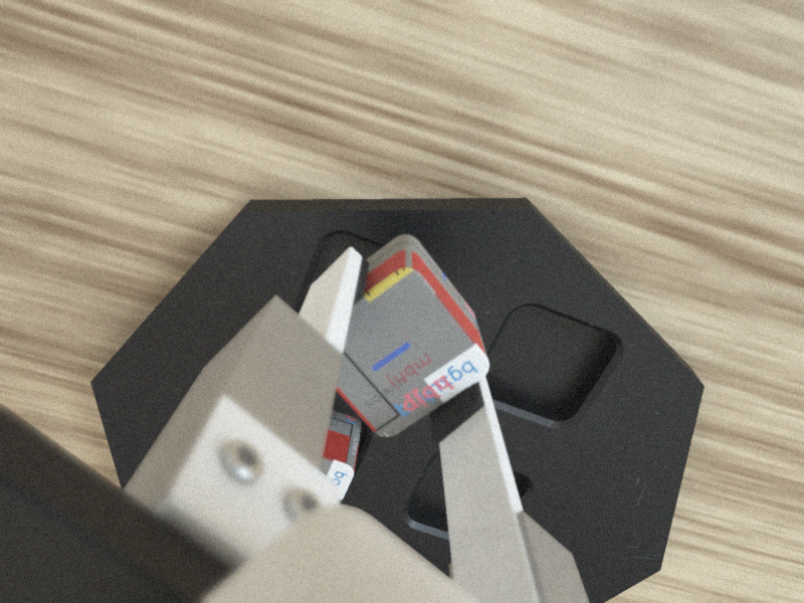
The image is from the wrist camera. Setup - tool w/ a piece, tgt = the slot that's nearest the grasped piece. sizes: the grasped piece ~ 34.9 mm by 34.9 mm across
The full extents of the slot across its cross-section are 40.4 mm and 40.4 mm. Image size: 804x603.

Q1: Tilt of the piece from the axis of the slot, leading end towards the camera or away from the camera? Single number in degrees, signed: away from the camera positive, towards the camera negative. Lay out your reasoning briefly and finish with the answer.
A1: If it were straight, the piece would be seen about 27° from end-on
It's seen about 21° from end-on
Its back end leans 27 - 21 = 6° towards the camera, so its leading end points away from the camera
=> 6
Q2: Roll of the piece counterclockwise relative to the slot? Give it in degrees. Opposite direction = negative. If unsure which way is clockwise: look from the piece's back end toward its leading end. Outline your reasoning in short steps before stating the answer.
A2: Across its leading end, its midline runs from (351, 342) to (443, 276)
Matched to the slot, that would run from (376, 358) to (418, 258)
So it's rolled about 31° clockwise
=> -31
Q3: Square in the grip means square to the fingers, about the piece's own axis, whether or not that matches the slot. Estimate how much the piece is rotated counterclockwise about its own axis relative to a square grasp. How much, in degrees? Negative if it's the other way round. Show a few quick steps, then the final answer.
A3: Across its leading end, its midline runs from (351, 342) to (443, 276)
Square in the fingers, that would run from (356, 347) to (438, 270)
So it's rolled about 8° clockwise
=> -8
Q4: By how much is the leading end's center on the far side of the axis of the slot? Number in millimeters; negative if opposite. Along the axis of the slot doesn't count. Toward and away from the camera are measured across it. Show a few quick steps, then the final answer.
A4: Leading end at (396, 310), slot at (365, 303)
Gap along the axis ≈ 28.4 mm
Pushed straight in, it lands at (400, 271)
Its miss has a component of 36.6 px towards the camera
Scale that way ≈ 2.69 px/mm
Offset = 36.6 / 2.69 = 13.6 mm
=> -13.6
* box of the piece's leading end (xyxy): [314, 230, 477, 382]
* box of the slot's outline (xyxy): [292, 229, 443, 369]
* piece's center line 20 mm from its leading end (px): (396, 338)
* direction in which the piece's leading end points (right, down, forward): [0.00, -0.36, 0.93]
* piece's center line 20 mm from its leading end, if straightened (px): (393, 344)
